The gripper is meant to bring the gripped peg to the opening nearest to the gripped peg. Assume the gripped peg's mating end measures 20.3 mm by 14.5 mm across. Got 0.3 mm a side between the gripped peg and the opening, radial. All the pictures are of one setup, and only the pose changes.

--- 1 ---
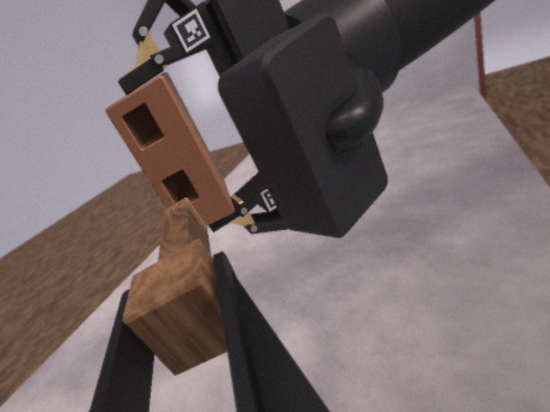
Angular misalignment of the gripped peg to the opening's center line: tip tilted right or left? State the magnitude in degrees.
0°
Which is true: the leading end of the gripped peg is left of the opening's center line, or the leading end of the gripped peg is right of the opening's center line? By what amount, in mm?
Right, 2.9 mm
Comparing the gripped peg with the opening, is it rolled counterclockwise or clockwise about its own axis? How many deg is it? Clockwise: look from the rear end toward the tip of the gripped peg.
Counterclockwise, 4°
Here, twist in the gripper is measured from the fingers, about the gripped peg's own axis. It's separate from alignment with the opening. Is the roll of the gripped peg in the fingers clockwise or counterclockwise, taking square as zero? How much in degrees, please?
Counterclockwise, 7°
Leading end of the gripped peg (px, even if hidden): (185, 217)
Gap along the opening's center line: 30.0 mm

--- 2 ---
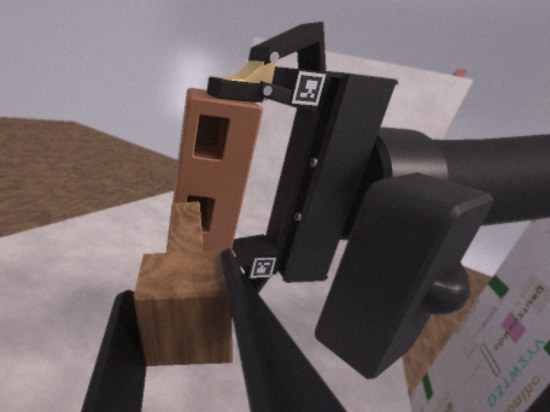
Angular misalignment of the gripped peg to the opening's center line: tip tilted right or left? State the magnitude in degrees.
Right, 1°
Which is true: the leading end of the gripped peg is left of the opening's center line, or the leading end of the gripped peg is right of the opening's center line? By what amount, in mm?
Left, 6.4 mm
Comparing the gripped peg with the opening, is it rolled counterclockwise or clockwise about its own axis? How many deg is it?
Counterclockwise, 11°
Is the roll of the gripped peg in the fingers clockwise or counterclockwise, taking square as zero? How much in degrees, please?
Clockwise, 22°
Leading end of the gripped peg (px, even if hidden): (186, 219)
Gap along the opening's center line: 9.1 mm

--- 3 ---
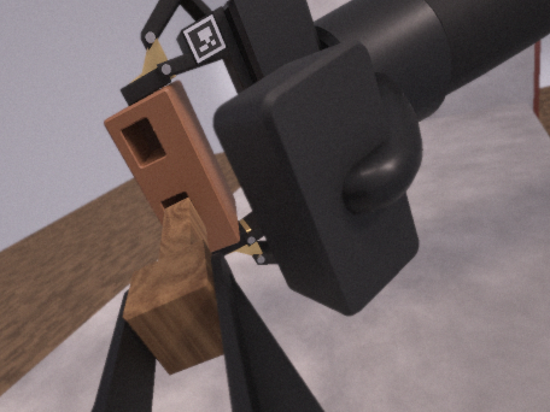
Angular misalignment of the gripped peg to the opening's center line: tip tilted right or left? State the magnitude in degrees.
Left, 5°
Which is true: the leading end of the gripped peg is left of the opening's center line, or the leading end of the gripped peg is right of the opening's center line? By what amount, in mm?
Right, 2.6 mm
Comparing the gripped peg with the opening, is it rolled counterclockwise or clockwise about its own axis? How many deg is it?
Counterclockwise, 2°
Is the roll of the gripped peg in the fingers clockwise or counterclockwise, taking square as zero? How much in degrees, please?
Counterclockwise, 3°
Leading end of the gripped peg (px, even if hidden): (185, 218)
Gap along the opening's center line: 6.4 mm

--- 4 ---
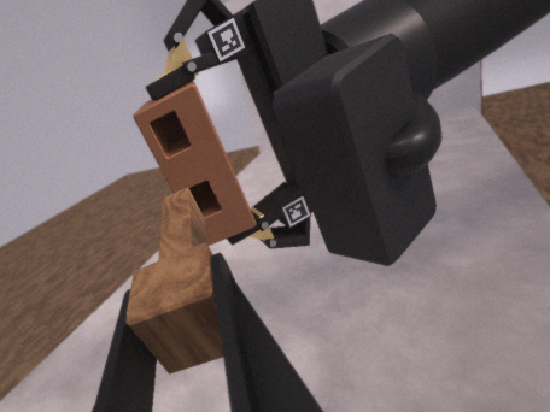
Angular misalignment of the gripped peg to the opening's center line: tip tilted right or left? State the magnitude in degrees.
Left, 1°
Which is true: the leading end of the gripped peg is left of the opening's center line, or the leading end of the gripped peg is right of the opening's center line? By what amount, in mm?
Left, 10.9 mm
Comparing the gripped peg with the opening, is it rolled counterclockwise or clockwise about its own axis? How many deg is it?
0°
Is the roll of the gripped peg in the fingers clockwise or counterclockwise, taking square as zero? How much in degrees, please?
0°
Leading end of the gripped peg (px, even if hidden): (183, 207)
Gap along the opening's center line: 22.6 mm
